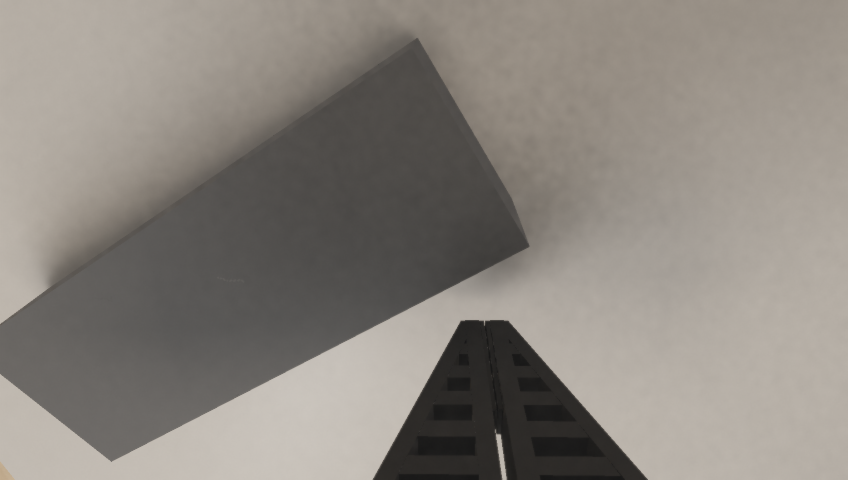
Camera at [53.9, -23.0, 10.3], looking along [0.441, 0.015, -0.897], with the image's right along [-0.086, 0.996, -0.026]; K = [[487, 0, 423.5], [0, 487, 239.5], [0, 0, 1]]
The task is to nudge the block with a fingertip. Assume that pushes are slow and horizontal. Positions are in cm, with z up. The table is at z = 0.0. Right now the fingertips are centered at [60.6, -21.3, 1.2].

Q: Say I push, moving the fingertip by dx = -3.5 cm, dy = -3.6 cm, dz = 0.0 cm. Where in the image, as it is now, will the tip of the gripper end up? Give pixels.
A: [325, 172]

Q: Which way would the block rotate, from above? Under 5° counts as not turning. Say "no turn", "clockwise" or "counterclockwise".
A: counterclockwise

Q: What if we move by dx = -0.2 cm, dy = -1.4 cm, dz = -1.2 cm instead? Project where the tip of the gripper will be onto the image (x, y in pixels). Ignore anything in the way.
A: [426, 290]

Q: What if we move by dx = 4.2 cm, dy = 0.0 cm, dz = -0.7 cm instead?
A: [460, 438]

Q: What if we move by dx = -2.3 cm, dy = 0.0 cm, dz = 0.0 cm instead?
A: [499, 239]

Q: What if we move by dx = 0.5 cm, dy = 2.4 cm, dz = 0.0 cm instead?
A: [585, 356]

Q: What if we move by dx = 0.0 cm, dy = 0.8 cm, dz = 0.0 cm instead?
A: [520, 334]

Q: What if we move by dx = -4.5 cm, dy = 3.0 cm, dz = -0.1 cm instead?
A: [674, 151]
